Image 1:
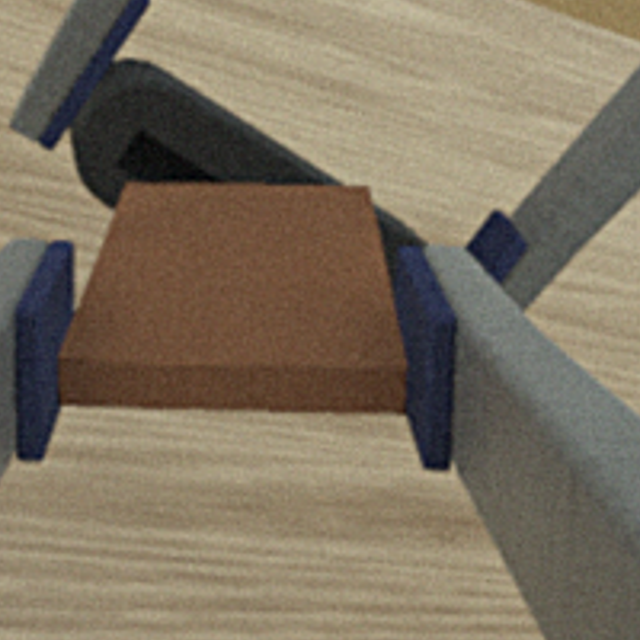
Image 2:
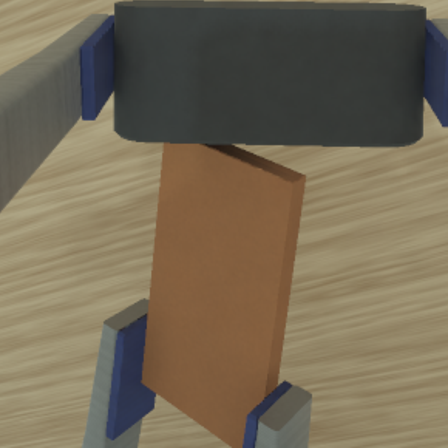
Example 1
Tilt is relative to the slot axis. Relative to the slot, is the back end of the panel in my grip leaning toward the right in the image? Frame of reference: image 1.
No
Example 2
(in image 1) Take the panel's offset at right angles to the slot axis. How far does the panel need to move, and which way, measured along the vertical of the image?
1.9 mm toward the bottom
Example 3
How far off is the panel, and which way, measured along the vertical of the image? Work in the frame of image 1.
1.9 mm toward the top
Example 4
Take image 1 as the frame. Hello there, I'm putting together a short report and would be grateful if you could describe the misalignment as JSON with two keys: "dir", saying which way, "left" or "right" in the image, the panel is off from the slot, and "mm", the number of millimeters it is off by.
{"dir": "right", "mm": 1.7}
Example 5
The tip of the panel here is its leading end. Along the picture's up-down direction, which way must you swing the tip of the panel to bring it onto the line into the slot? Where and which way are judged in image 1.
Downward
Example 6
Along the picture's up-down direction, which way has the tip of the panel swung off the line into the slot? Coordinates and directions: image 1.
Upward
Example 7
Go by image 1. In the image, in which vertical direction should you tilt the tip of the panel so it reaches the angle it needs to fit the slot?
Down
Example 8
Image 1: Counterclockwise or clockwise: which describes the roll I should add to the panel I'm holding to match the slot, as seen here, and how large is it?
Clockwise, 34°.
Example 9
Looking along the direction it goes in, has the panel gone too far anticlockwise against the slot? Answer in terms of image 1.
Yes
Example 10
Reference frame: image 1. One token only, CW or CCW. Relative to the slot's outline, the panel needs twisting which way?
CW
